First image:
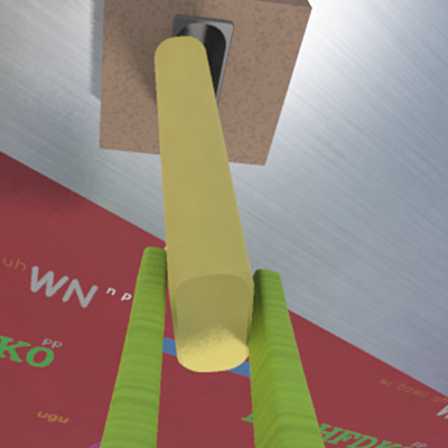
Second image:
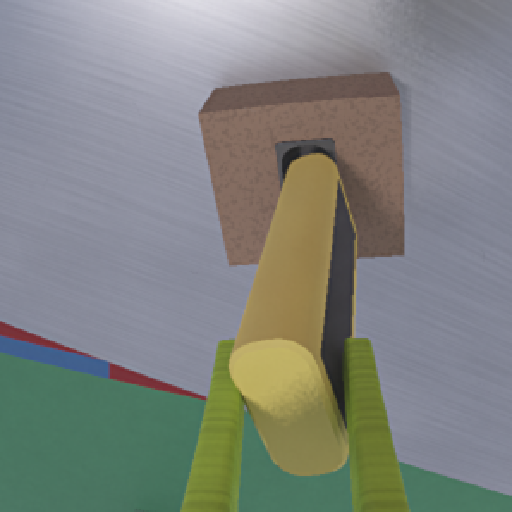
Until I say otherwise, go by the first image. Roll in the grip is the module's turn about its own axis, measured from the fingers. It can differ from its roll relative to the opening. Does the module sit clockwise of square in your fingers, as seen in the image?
No

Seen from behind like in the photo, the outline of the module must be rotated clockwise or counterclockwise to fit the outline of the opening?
clockwise

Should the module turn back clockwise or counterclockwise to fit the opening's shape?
clockwise

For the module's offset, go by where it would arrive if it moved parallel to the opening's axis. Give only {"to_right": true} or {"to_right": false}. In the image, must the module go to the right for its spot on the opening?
{"to_right": true}

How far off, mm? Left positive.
4.5 mm

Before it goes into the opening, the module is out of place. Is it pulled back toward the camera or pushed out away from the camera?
Pulled back

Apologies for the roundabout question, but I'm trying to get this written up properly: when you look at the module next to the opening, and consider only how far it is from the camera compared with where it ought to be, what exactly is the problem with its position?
It's too close to the camera

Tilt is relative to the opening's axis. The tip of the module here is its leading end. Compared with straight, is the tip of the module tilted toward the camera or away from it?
The tip is tilted 3° toward the camera.

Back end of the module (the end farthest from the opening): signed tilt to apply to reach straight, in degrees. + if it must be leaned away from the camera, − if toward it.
-3°

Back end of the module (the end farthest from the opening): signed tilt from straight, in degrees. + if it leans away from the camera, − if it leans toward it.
3°

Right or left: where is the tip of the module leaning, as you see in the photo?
left
